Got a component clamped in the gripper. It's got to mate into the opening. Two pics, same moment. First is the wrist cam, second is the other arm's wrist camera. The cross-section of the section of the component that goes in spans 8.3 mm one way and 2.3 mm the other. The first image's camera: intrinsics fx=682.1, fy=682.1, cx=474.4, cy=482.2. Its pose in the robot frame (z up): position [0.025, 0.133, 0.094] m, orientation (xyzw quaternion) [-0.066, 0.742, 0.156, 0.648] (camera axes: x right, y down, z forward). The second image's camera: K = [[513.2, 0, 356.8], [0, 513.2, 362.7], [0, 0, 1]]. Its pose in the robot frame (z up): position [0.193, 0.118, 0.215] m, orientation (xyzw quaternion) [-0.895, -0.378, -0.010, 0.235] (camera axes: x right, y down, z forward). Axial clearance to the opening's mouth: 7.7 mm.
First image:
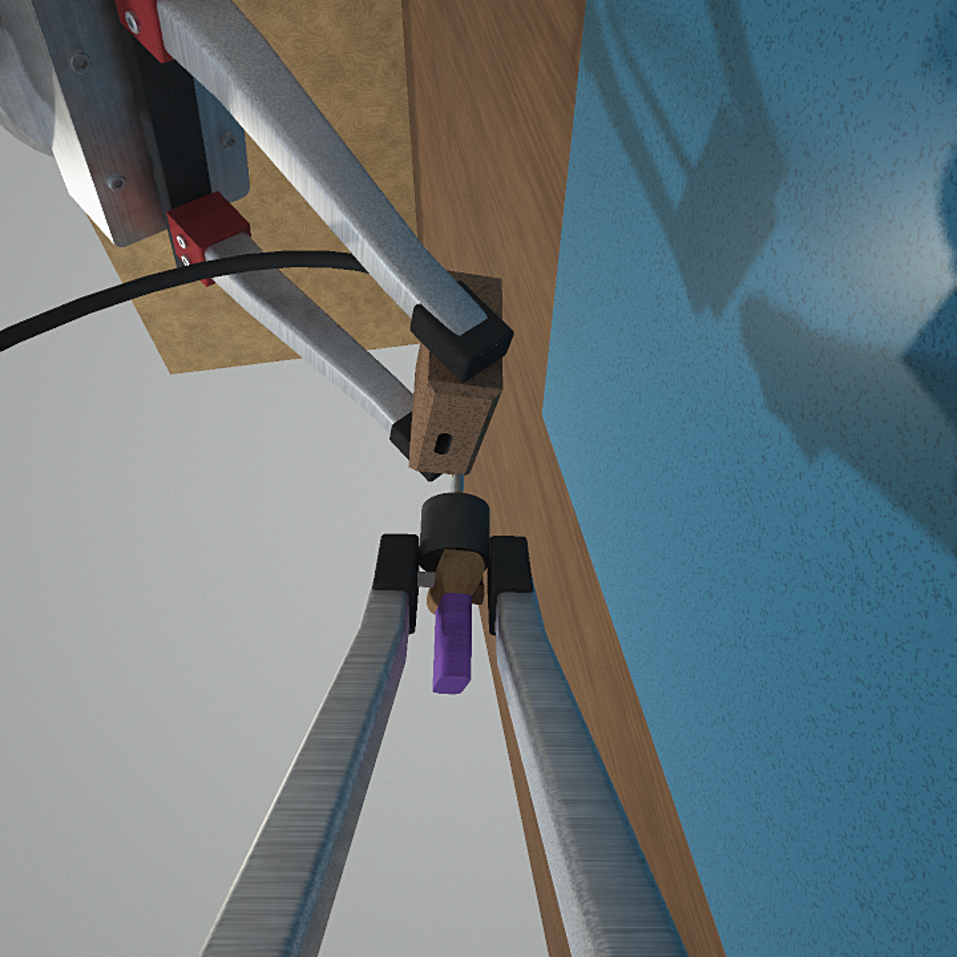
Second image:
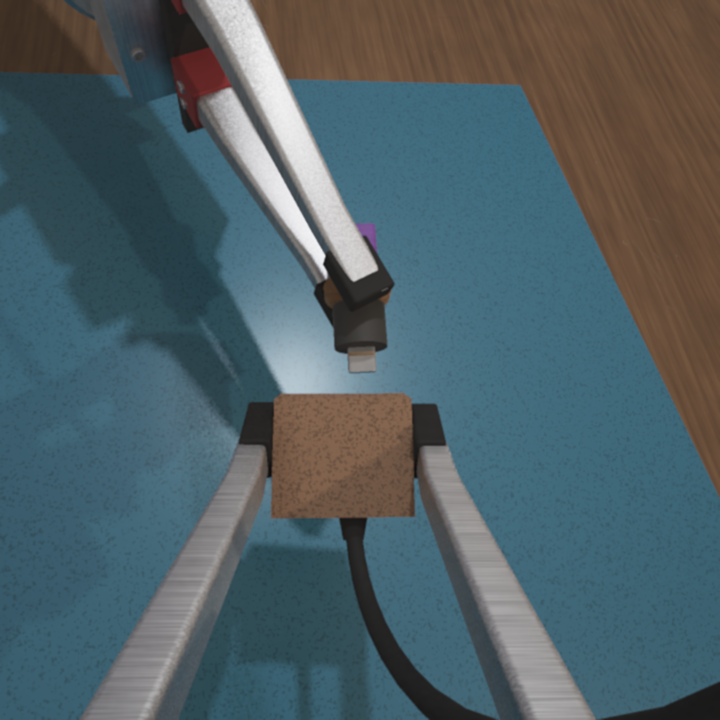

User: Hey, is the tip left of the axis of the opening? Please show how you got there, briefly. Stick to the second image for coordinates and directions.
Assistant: Tip at (362, 372), opening at (352, 396)
Gap along the axis ≈ 7.7 mm
Pushed straight in, it lands at (362, 398)
Its miss has a component of 10.3 px right
Scale that way ≈ 3.51 px/mm
Offset = 10.3 / 3.51 = 2.9 mm
Final answer: no

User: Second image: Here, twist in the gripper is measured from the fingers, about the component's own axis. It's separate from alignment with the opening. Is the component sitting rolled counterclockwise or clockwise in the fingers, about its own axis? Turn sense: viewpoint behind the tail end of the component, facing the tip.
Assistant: clockwise

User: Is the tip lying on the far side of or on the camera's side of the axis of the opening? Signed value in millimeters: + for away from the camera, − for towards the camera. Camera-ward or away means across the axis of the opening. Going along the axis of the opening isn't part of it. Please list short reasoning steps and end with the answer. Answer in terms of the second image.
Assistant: The second image: tip at (362, 372), opening at (352, 396)
The first image: tip at (456, 481), opening at (443, 444)
Let g be the gap along the axis, d the offset away from the second image's camera, and s the offset to the right in the second image
s ≈ 2.9 mm
In the second image it looks 6.9 mm out along the axis: 0.99 g - 0.17 d = 6.9
In the first image it looks 3.3 mm across the axis (right is positive): 0.99 d - 0.17 s = 3.3
Solving: g = 7.6 mm, d = 3.8 mm
Final answer: 3.8

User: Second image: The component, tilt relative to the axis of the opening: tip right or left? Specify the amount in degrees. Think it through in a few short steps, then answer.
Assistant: Tip at (362, 372)
10 mm back along its center line: (360, 339)
If it were straight, that would be at (362, 339)
The difference has a component of 1.7 px left
At about 3.38 px/mm, that's 1.7 / 3.38 = 0.5 mm
Its tail end leans asin(0.5 / 10) = 3° that way, so its tip points right
Final answer: 3° right

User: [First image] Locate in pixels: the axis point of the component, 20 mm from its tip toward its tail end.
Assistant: (454, 562)

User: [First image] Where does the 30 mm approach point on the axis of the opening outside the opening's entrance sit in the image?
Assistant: (438, 567)

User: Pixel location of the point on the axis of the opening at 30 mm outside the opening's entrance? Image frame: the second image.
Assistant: (351, 295)

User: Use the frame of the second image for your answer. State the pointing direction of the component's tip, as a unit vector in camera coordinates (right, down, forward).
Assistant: [0.06, 0.97, -0.23]

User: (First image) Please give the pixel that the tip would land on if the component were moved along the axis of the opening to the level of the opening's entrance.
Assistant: (457, 452)
